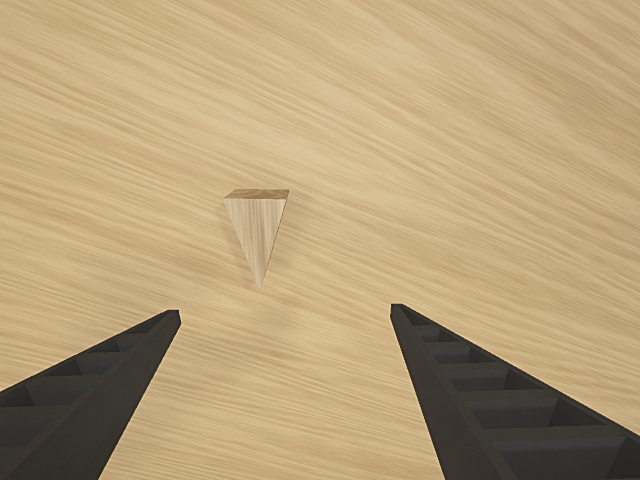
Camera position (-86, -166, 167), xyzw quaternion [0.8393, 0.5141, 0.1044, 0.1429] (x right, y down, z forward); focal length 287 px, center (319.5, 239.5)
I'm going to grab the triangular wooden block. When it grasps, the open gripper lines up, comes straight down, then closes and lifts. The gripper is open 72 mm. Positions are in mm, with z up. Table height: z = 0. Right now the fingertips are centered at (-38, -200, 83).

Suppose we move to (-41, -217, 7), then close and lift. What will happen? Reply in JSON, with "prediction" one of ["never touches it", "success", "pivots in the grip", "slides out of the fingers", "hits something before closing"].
{"prediction": "success"}
